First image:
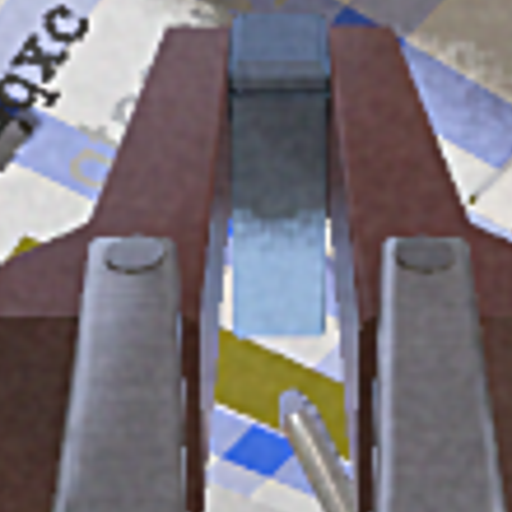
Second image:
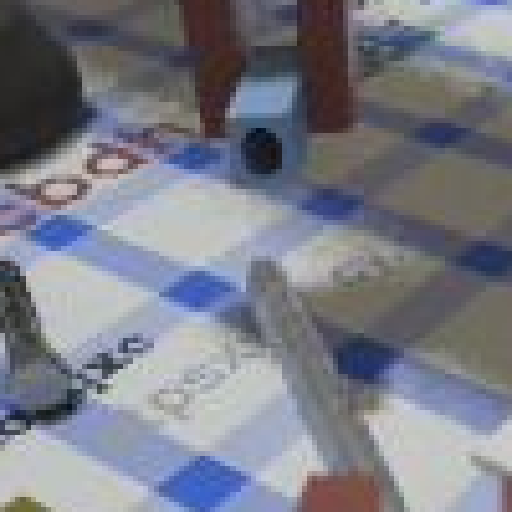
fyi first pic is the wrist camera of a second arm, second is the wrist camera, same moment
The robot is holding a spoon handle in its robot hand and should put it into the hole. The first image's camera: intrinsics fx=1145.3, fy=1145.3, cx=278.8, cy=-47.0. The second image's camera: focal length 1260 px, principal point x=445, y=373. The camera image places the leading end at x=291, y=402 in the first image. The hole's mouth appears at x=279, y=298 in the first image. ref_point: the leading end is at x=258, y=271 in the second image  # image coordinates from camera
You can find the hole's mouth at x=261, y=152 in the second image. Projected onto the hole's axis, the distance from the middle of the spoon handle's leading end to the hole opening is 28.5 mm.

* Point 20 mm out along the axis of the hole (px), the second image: x=246, y=199
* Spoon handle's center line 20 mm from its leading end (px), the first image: x=332, y=488
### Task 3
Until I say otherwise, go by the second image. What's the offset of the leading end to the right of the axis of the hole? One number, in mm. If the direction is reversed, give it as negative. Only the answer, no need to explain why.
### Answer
5.1
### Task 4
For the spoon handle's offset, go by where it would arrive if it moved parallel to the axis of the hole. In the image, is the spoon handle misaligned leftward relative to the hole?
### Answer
No
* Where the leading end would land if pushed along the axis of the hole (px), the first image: x=292, y=253
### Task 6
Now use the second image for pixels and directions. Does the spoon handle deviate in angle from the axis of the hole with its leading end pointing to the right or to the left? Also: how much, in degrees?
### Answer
Left, 18.3 degrees
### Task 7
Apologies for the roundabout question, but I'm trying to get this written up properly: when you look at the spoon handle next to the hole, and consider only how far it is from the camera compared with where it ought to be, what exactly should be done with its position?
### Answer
Move it closer to the camera
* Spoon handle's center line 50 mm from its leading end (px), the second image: x=340, y=435
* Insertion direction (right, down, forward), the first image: [0.00, -0.90, -0.43]
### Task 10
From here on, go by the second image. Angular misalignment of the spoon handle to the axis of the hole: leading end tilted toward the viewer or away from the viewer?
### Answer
Away
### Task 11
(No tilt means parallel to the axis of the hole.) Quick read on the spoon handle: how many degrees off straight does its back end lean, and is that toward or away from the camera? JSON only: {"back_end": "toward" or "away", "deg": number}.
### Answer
{"back_end": "toward", "deg": 7.1}
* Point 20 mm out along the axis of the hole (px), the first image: x=279, y=407
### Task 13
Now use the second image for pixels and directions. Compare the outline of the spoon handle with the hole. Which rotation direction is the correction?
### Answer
Counterclockwise
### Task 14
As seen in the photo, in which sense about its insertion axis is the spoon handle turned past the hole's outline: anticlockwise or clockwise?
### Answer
clockwise
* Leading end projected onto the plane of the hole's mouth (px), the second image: x=278, y=197
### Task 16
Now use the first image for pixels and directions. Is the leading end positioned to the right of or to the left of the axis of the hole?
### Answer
Right
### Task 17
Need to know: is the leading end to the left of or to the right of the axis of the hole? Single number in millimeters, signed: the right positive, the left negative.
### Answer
1.7
